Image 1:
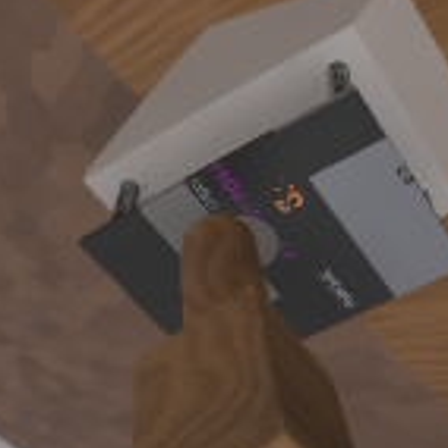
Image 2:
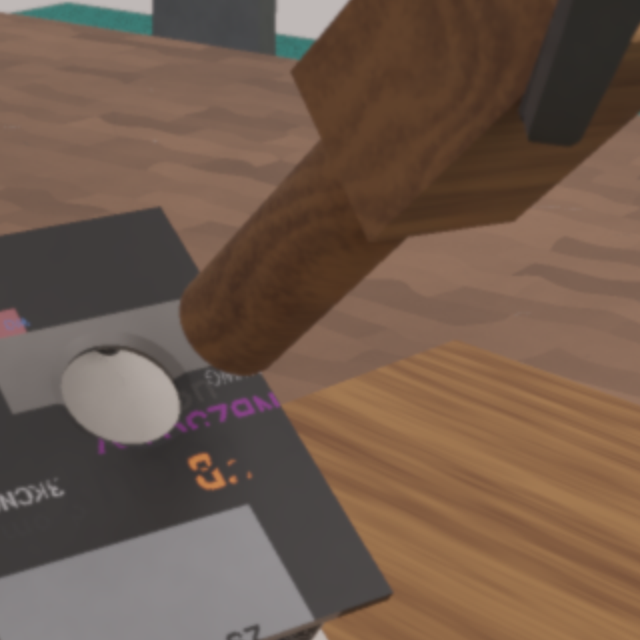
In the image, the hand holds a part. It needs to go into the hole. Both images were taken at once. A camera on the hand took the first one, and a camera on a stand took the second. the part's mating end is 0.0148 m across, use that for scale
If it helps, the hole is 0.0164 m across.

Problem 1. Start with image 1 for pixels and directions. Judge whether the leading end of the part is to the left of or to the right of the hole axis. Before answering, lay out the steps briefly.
Tip at (218, 245), hole at (241, 249)
Gap along the axis ≈ 11.8 mm
Pushed straight in, it lands at (221, 210)
Its miss has a component of 22.6 px left
Scale that way ≈ 4.75 px/mm
Offset = 22.6 / 4.75 = 4.8 mm
=> left
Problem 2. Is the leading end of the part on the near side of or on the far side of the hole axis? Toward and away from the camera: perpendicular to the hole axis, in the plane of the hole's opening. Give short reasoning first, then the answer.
Image 1: tip at (218, 245), hole at (241, 249)
Image 2: tip at (224, 330), hole at (123, 388)
Let g be the gap along the axis, d the offset away from image 1's camera, and s the offset to the right in image 1
s ≈ -4.7 mm
In image 1 it looks -0.5 mm out along the axis: 0.62 g + 0.79 d + 0.02 s = -0.5
In image 2 it looks 9.4 mm across the axis (right is positive): -1.0 d + 0.08 s = 9.4
Solving: g = 11.8 mm, d = -9.8 mm
=> near side
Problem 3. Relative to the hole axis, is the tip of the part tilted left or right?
left
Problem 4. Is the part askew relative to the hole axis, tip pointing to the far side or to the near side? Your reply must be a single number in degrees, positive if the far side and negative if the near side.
12
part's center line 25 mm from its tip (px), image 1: (227, 310)
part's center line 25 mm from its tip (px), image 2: (322, 231)
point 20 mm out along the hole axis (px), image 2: (161, 291)
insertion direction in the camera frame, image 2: [-0.28, 0.58, 0.76]
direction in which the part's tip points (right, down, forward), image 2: [-0.46, 0.42, 0.78]
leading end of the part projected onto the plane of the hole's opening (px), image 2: (199, 385)
